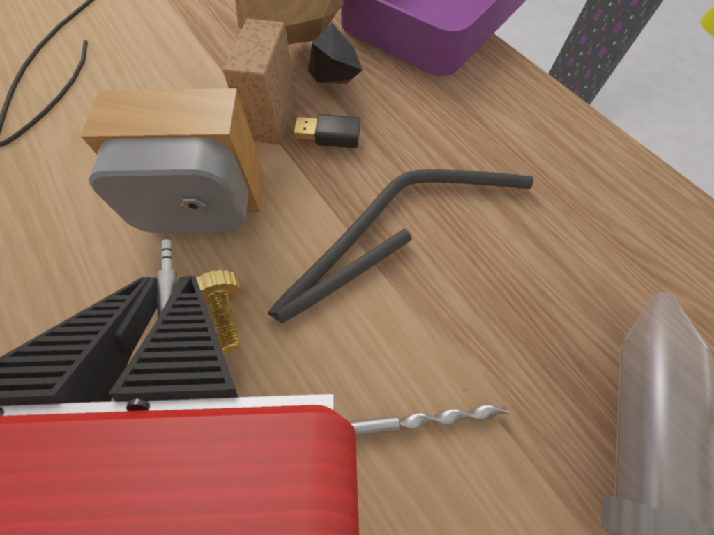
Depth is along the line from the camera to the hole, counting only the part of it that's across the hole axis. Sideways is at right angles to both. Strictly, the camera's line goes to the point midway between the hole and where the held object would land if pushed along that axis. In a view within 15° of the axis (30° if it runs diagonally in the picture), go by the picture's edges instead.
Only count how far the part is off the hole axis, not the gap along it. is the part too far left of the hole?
yes

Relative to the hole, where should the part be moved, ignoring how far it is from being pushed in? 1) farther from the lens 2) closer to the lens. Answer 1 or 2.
2

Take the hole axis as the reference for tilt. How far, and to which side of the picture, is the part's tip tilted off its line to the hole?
11° to the left
